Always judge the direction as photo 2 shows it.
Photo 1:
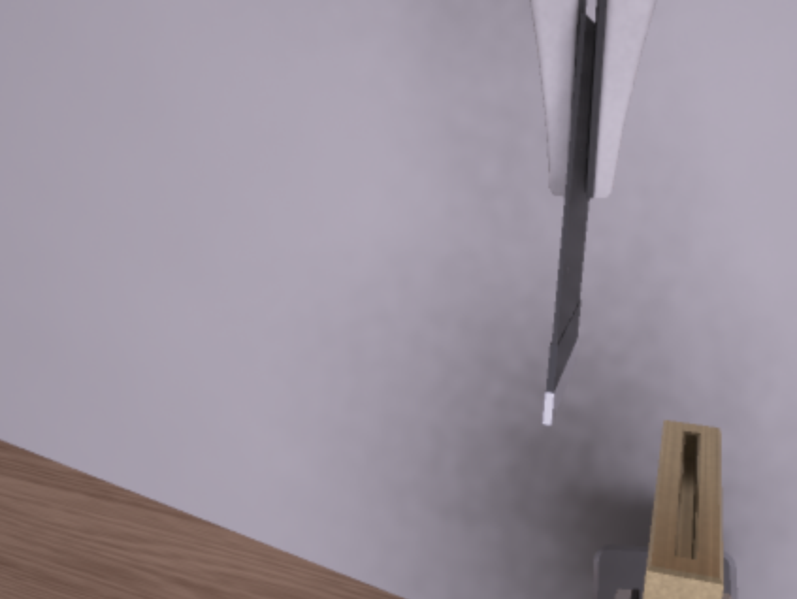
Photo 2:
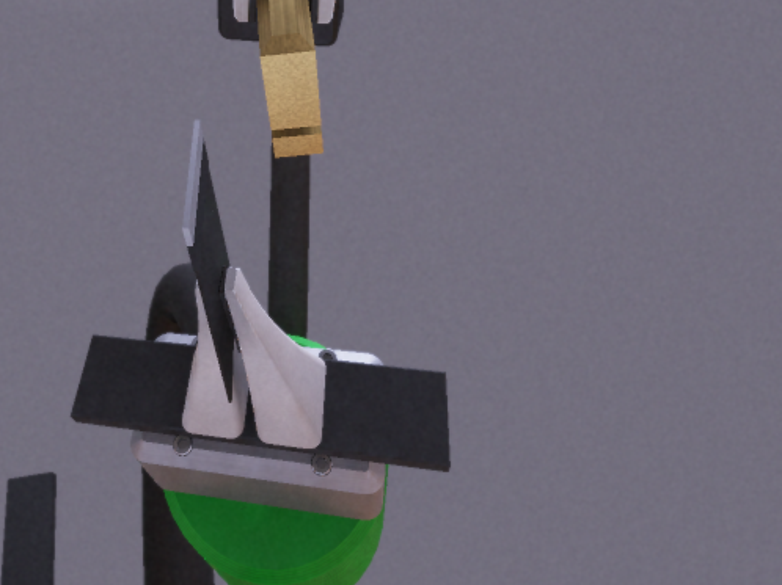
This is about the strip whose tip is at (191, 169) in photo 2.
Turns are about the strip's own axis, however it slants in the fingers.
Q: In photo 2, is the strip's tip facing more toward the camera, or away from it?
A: Toward

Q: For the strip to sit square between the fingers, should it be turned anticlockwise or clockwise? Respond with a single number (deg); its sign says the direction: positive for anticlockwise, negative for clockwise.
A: -8
